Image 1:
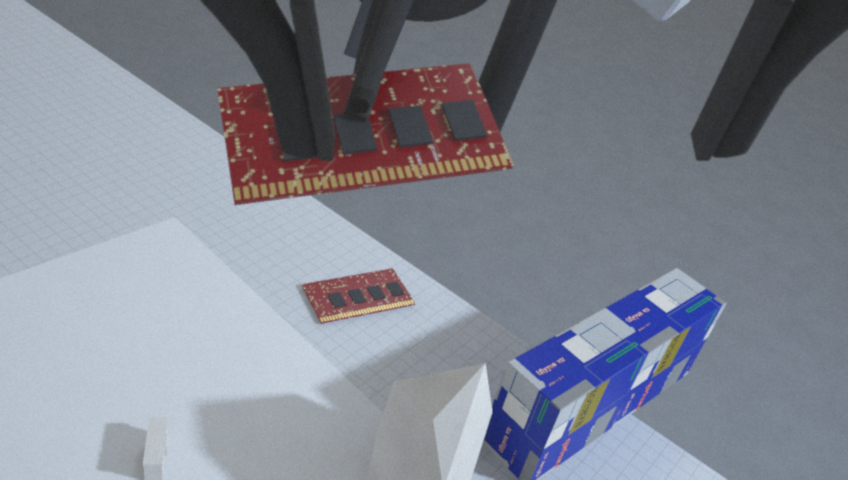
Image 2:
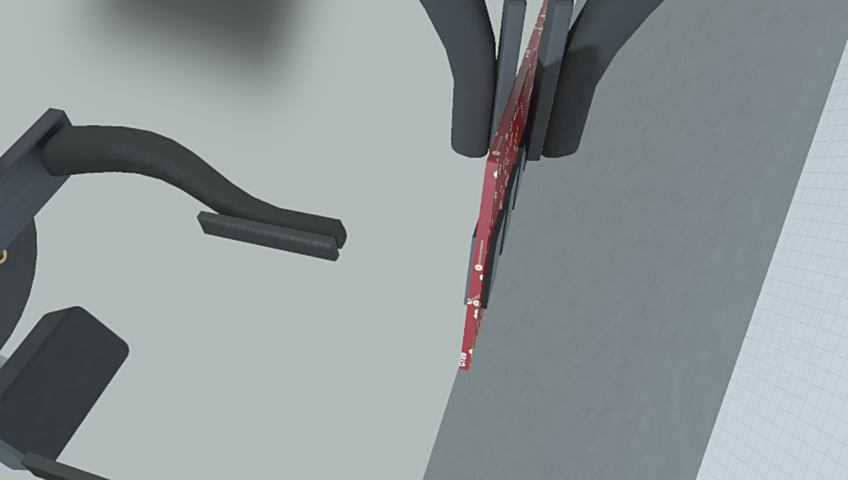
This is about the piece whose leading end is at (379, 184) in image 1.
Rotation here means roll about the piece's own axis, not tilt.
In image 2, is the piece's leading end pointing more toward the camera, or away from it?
away
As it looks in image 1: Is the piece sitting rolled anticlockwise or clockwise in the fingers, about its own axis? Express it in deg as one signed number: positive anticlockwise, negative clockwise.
14
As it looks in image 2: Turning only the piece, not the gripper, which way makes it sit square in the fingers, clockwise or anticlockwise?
anticlockwise
